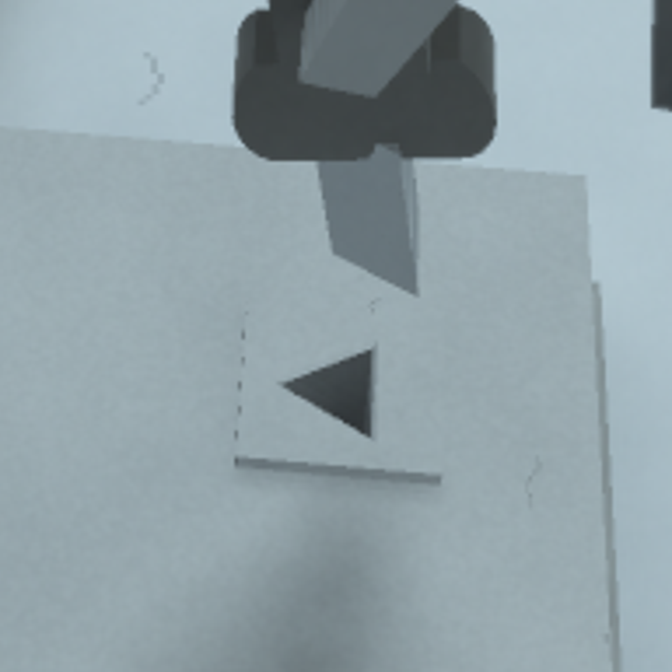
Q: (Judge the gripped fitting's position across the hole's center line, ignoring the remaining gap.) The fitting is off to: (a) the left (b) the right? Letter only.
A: b

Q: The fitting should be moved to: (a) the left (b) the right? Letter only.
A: a

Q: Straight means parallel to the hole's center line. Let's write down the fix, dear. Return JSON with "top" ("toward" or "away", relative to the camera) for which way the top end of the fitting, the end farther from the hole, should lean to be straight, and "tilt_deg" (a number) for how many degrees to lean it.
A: {"top": "away", "tilt_deg": 7}

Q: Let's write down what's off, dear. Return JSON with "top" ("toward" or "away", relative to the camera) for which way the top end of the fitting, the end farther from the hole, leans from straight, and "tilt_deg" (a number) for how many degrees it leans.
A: {"top": "toward", "tilt_deg": 7}

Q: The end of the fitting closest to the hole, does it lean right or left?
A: It leans right.
